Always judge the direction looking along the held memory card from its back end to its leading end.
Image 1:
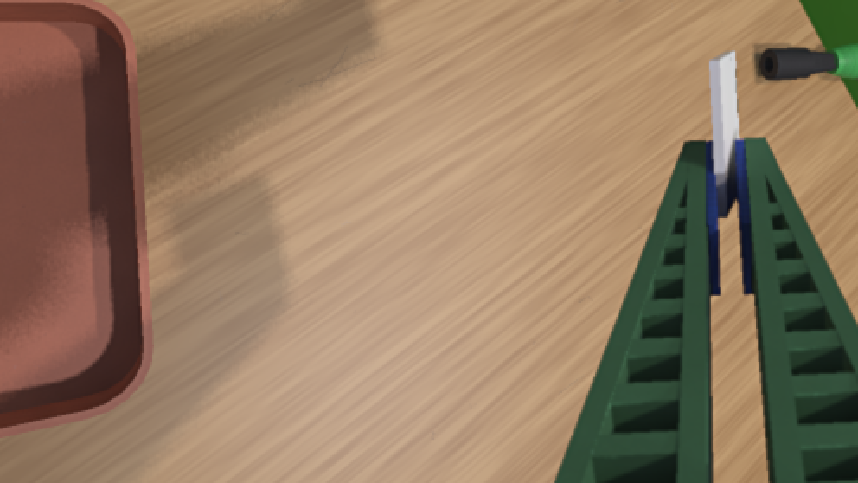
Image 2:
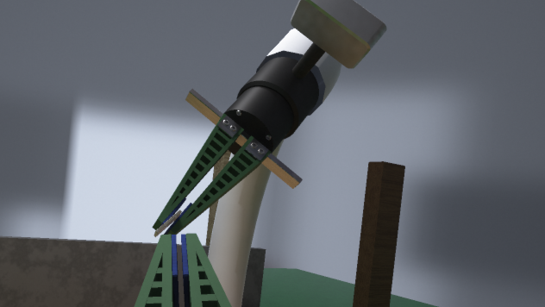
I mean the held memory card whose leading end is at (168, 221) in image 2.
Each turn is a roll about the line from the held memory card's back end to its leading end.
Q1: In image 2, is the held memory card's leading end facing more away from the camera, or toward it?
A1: Toward
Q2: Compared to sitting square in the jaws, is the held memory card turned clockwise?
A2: No
